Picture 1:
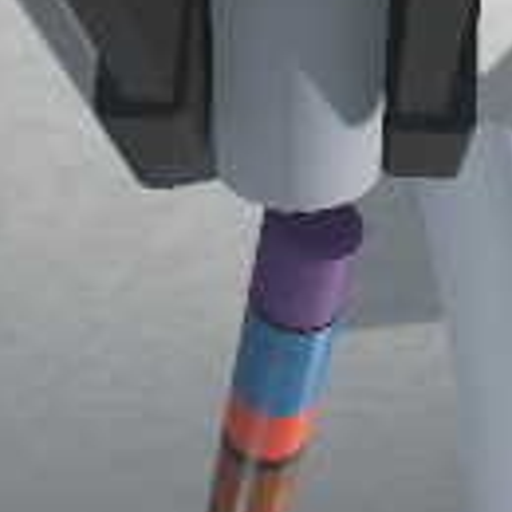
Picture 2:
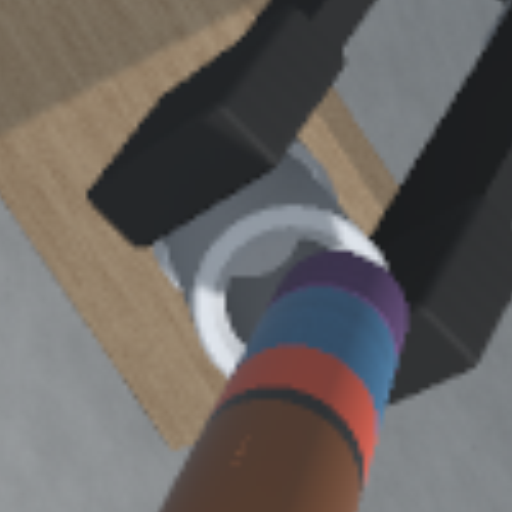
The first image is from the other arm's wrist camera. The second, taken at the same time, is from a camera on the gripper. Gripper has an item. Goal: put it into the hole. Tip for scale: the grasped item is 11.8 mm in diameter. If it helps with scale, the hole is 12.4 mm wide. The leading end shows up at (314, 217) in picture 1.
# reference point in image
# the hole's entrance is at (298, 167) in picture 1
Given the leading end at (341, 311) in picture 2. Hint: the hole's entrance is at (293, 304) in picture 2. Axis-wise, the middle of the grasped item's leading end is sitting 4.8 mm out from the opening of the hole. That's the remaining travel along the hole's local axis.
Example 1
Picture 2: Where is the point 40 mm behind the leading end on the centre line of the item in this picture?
(283, 456)

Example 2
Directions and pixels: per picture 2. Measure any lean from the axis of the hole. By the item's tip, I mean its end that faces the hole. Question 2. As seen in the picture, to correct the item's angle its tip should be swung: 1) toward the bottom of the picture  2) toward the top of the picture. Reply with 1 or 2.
1

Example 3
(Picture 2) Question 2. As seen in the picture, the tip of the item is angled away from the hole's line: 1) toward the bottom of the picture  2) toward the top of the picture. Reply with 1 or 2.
2

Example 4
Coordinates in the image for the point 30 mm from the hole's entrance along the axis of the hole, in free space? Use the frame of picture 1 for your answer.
(296, 366)

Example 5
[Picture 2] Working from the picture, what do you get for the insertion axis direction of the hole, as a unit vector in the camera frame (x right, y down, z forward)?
[0.09, -0.09, 0.99]

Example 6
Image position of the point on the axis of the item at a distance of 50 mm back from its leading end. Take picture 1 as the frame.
(259, 452)

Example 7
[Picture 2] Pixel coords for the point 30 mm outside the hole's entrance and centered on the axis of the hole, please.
(346, 394)

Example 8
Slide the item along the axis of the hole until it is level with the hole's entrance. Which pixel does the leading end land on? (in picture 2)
(332, 298)

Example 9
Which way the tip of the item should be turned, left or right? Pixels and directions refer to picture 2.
It should be turned to the left.

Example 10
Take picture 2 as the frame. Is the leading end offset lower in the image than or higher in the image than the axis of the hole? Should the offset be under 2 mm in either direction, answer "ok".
ok

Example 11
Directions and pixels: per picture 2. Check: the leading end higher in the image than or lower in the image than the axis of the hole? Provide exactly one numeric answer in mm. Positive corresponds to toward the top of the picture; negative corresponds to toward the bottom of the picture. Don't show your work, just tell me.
0.6

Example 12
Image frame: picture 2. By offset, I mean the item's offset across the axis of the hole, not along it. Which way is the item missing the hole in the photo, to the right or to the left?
It's missing it to the right.

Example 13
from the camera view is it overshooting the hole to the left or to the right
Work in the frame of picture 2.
to the right

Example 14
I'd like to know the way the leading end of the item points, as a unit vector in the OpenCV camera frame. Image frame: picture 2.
[0.34, -0.12, 0.93]

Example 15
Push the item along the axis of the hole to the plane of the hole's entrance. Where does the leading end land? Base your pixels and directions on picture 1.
(315, 182)
